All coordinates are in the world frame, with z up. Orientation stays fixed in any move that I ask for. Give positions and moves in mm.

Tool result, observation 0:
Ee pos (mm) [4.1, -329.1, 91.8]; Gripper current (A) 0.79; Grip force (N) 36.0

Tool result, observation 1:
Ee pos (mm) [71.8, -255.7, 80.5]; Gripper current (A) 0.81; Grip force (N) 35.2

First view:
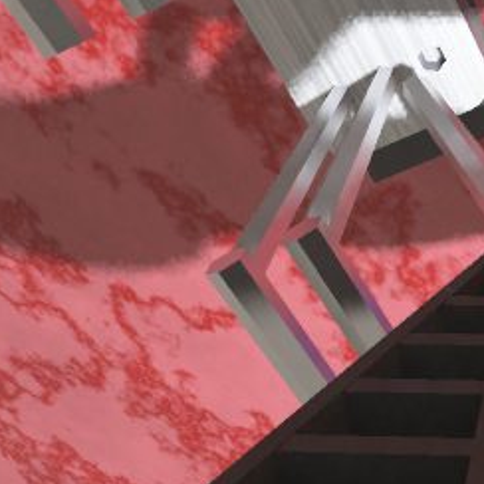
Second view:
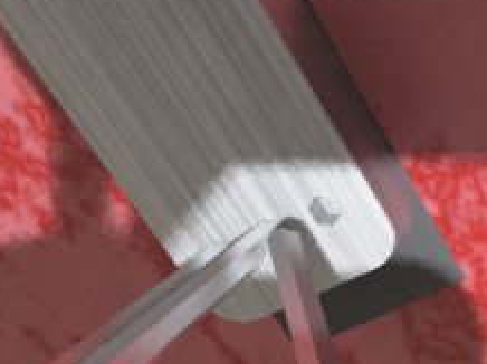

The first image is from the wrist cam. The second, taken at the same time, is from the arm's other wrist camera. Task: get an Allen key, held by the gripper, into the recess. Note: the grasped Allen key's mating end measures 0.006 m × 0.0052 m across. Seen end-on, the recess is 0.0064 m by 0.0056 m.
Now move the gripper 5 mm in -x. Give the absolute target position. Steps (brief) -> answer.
Now at [71.8, -255.7, 80.5]
Move by [-5.0, 0.0, 0.0]
x: 71.8 - 5.0 = 66.8
y: -255.7 + 0.0 = -255.7
z: 80.5 + 0.0 = 80.5
So: [66.8, -255.7, 80.5]
